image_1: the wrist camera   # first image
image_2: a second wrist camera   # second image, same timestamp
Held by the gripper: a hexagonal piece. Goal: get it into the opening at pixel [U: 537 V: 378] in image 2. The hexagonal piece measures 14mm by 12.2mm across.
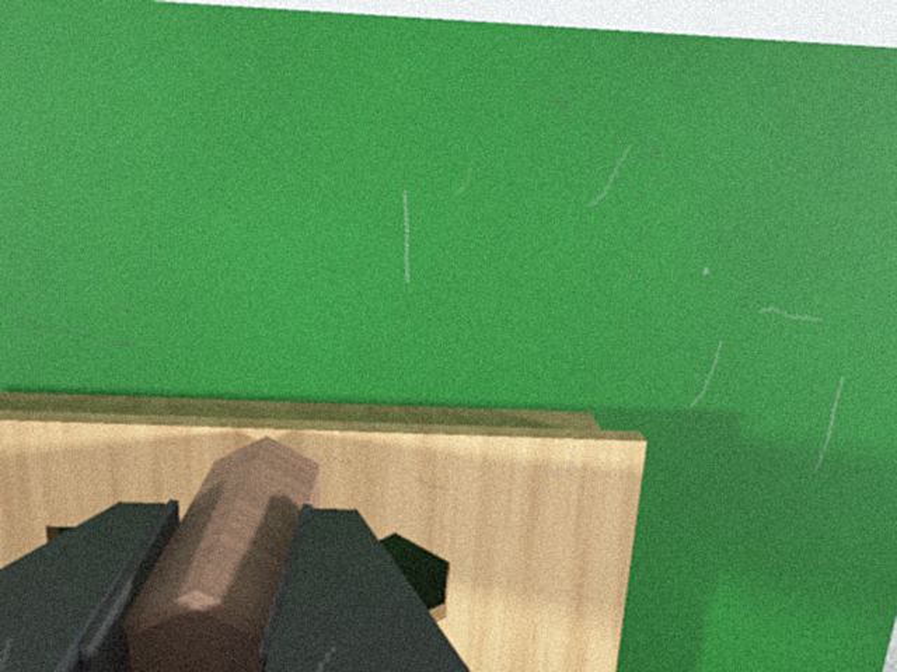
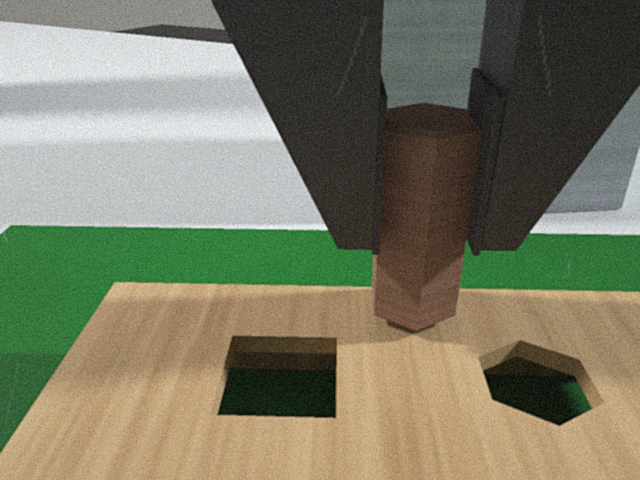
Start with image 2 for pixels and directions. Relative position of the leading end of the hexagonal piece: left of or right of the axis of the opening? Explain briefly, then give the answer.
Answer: Tip at (411, 305), opening at (537, 378)
Gap along the axis ≈ 1.2 mm
Pushed straight in, it lands at (410, 311)
Its miss has a component of 135.4 px left
Scale that way ≈ 7.18 px/mm
Offset = 135.4 / 7.18 = 18.9 mm
Final answer: Left
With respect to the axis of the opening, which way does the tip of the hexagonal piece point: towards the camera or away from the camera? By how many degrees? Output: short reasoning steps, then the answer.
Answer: Tip at (411, 305)
30 mm back along its center line: (428, 118)
If it were straight, that would be at (430, 116)
The difference has a component of 2.3 px towards the camera
At about 2.38 px/mm, that's 2.3 / 2.38 = 1.0 mm
Its back end leans asin(1.0 / 30) = 2° that way, so its tip points away from the camera
Final answer: 2° away
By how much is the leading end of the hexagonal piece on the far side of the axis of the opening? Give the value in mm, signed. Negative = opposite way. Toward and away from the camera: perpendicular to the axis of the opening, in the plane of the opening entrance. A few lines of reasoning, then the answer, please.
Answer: Image 2: tip at (411, 305), opening at (537, 378)
Image 1: tip at (269, 486), opening at (393, 589)
Let g be the gap along the axis, d the offset away from image 2's camera, and s the offset to the right in image 2
s ≈ -18.9 mm
In image 2 it looks 5.0 mm out along the axis: 0.77 g + 0.63 d + 0.1 s = 5.0
In image 1 it looks -11.3 mm out along the axis: 0.57 g - 0.79 d + 0.24 s = -11.3
Solving: g = 1.2 mm, d = 9.4 mm
Final answer: 9.4
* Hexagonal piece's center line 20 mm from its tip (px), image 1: (228, 590)
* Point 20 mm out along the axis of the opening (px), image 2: (571, 248)
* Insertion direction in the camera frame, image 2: [0.00, 0.88, 0.48]
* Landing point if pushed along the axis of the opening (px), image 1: (271, 481)
